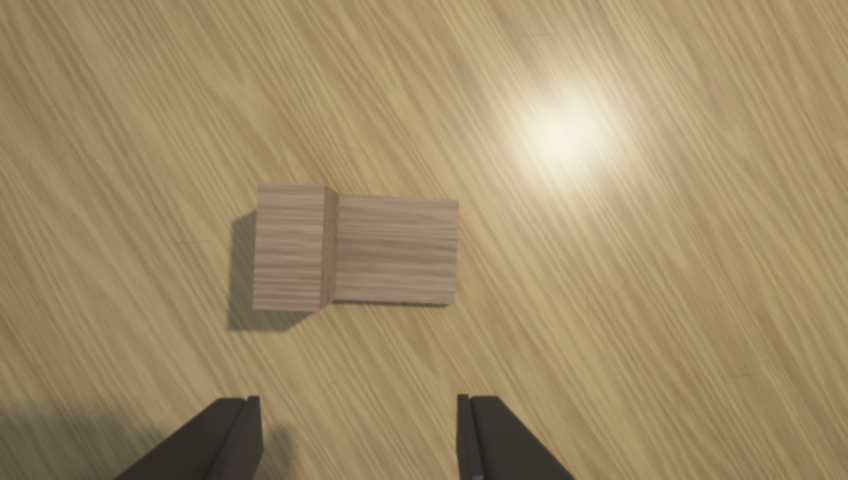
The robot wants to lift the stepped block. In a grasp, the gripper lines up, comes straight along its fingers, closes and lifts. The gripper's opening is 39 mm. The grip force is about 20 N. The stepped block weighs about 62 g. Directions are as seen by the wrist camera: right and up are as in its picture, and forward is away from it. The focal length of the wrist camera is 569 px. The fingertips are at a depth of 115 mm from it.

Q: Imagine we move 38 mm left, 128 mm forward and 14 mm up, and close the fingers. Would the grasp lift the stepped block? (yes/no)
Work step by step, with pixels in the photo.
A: Open fingertips: [258, 292] and [349, 292]
Their height above the table: 33 mm
Way in: clear.
The fingers overlap it by 25 mm from their tips.
Width at the pads: 25 mm
Once gripped, the pads press on it head-on.
Weight: about 62 g
Center of mass: [333, 247]
The pads can hold that.
Answer: yes

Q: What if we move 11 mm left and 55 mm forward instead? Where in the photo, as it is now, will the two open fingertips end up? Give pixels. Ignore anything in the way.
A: [279, 364] and [410, 363]

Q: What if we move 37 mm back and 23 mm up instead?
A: [186, 339] and [471, 338]

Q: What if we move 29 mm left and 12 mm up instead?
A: [117, 361] and [312, 360]

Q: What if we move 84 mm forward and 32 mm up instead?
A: [331, 252] and [442, 252]

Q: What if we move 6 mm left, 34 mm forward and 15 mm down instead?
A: [278, 438] and [427, 436]

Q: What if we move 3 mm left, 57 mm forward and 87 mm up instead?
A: [305, 72] and [434, 73]

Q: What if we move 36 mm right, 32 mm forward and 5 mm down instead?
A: [438, 402] and [588, 401]
